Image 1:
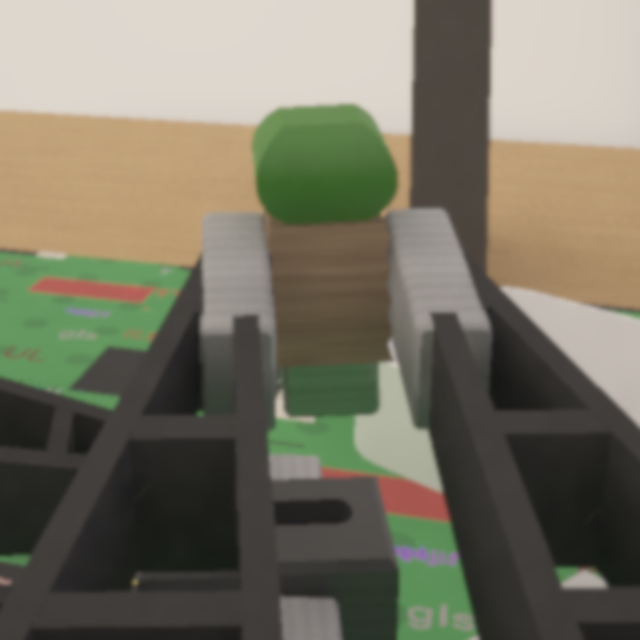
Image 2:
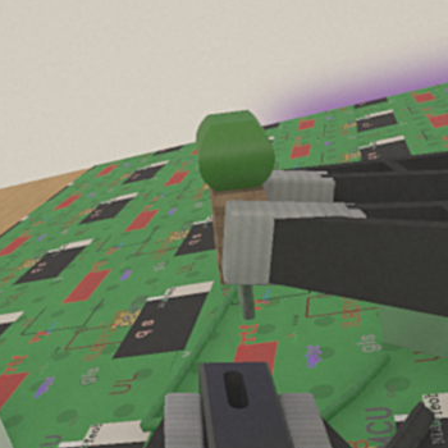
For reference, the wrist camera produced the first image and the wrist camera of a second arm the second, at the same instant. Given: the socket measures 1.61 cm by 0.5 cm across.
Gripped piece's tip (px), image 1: (331, 410)
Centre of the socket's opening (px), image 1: (299, 512)
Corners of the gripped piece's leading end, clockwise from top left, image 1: (285, 407), (375, 403), (378, 414), (287, 418)
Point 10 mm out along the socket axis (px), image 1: (299, 458)
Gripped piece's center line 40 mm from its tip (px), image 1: (320, 146)
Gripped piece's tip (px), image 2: (246, 305)
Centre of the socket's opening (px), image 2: (235, 388)
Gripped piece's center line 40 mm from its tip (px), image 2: (231, 139)
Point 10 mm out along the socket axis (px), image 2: (237, 353)
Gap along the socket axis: 20 mm
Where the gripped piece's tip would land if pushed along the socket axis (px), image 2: (243, 378)
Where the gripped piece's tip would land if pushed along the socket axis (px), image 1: (330, 523)

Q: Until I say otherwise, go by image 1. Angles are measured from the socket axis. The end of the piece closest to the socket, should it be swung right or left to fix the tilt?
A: It should be swung left.

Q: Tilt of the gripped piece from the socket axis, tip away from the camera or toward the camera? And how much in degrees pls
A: Toward, 6.9°

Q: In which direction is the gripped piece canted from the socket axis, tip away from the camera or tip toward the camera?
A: Toward

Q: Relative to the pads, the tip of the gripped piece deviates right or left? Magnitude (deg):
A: Right, 1.9°

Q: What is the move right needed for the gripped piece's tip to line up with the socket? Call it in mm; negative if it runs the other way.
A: -5

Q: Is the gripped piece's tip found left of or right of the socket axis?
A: Right

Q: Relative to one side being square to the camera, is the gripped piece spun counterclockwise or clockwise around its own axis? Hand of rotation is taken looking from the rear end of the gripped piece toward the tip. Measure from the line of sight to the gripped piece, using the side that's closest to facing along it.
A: Counterclockwise

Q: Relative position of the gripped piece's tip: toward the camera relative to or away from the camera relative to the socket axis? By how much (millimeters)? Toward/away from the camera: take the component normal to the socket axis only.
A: Toward, 2 mm

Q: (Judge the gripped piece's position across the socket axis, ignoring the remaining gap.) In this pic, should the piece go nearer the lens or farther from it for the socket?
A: Farther

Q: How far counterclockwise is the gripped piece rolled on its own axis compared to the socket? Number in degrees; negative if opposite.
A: -1.8
